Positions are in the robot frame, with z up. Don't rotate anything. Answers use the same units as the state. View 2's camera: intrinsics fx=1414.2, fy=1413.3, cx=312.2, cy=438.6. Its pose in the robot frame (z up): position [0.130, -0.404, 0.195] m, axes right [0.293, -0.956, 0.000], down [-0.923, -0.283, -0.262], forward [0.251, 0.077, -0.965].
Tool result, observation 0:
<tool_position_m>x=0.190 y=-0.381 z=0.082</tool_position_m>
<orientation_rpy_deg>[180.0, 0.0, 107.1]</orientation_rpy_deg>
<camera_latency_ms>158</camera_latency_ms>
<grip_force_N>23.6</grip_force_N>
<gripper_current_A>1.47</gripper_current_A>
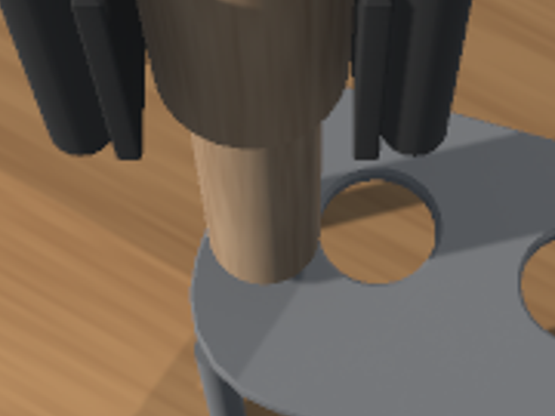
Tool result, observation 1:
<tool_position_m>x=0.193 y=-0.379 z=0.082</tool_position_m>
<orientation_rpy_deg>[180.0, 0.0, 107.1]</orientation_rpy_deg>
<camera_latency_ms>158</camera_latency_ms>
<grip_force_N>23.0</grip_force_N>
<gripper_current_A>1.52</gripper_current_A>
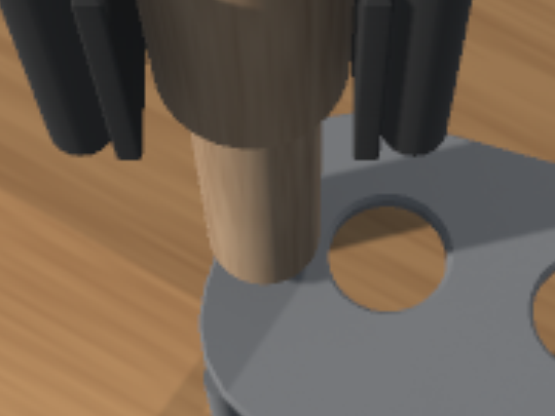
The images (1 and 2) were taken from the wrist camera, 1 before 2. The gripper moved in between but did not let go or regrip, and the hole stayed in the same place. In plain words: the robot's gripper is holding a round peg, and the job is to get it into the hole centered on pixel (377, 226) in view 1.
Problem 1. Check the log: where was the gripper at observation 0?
x=0.190 y=-0.381 z=0.082

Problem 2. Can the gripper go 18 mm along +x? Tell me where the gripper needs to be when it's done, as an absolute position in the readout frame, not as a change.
x=0.211 y=-0.379 z=0.082
